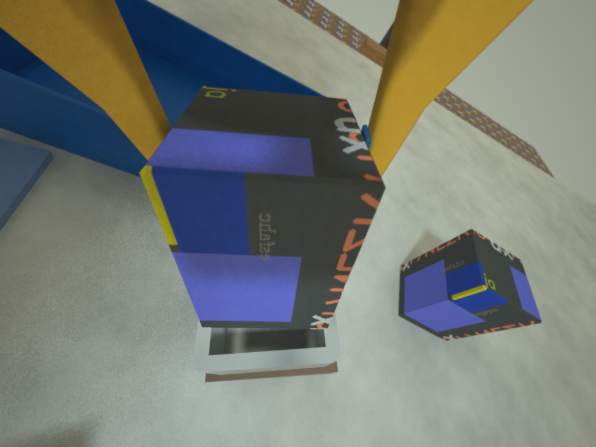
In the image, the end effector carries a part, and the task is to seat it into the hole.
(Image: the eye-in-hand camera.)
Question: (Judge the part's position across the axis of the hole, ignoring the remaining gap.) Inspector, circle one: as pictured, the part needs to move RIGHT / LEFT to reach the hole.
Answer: Left
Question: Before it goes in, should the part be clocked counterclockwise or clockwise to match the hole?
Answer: counterclockwise
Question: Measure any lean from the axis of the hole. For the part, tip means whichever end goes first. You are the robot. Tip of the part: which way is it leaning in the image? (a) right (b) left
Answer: b
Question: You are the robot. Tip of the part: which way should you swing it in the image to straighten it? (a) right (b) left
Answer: a
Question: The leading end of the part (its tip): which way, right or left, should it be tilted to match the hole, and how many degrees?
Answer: Right, 7°
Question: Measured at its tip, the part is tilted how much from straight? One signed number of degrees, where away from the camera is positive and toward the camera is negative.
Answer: -12°
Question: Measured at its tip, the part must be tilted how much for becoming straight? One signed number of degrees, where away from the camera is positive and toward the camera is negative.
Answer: +12°
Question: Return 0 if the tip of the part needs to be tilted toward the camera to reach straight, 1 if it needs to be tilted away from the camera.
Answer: 1
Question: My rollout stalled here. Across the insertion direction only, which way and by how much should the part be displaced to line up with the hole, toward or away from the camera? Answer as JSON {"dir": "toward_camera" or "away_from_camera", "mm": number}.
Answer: {"dir": "toward_camera", "mm": 4.2}
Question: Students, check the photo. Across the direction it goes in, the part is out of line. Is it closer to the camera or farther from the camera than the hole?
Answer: Farther
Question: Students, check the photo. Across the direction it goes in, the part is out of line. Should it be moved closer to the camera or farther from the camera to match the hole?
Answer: Closer
